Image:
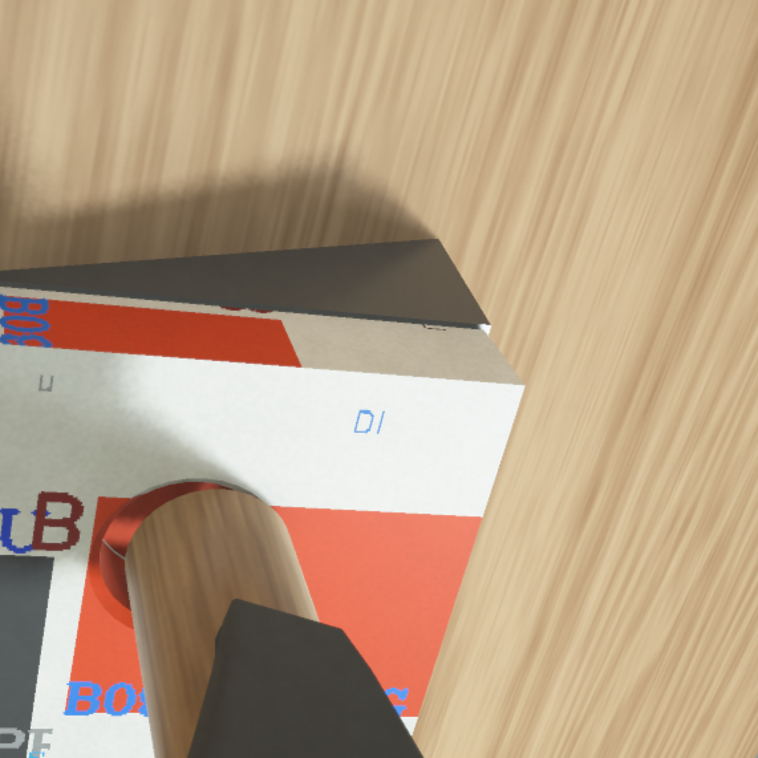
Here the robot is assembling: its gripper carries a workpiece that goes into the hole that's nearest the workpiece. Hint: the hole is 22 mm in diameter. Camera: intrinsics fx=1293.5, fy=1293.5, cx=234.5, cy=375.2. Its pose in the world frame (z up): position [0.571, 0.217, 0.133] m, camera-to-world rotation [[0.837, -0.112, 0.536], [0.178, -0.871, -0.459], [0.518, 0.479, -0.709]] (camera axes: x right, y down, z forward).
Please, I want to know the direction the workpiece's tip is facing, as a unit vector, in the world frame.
[0.37, 0.00, -0.93]
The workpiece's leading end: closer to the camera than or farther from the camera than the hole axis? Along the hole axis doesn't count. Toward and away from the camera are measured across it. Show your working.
Tip at (208, 559), hole at (188, 561)
Gap along the axis ≈ 1.7 mm
Pushed straight in, it lands at (206, 551)
Its miss has a component of 5.2 px closer to the camera
Scale that way ≈ 6.33 px/mm
Offset = 5.2 / 6.33 = 0.8 mm
So: closer
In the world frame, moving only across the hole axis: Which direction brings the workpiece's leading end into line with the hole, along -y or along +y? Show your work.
Move right ≈ -2.6 mm, along [0.87, 0.35, 0.35]
Move farther from the camera ≈ 0.8 mm, along [0.32, -0.94, 0.13]
y: -2.6 × 0.35 + 0.8 × -0.94 = -1.7 mm
So: -y
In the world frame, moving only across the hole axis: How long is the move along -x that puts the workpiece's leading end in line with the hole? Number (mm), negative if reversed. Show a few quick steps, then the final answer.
Move right ≈ -2.6 mm, along [0.87, 0.35, 0.35]
Move farther from the camera ≈ 0.8 mm, along [0.32, -0.94, 0.13]
x: -2.6 × 0.87 + 0.8 × 0.32 = -2.0 mm
So: 2.0
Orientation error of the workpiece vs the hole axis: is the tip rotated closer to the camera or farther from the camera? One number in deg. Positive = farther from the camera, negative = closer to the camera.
0
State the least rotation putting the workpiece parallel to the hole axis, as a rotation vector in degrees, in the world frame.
[0, 0, 0]
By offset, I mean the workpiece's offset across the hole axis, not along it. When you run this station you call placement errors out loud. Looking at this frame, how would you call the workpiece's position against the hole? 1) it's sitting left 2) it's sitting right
2
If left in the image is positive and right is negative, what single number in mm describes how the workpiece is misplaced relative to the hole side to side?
-2.6 mm
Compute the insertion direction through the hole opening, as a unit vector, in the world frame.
[0.37, 0.00, -0.93]
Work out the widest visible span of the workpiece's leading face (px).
168 px
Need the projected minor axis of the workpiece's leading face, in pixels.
132 px
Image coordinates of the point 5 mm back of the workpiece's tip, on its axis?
(215, 584)
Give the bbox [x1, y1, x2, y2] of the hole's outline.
[100, 488, 273, 629]
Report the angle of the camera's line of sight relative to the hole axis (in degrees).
38 deg
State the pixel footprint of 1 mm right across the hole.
8.0
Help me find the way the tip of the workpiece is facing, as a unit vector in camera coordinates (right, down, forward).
[-0.17, -0.49, 0.86]
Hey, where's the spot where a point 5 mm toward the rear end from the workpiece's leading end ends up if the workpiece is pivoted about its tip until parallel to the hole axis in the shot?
(215, 584)
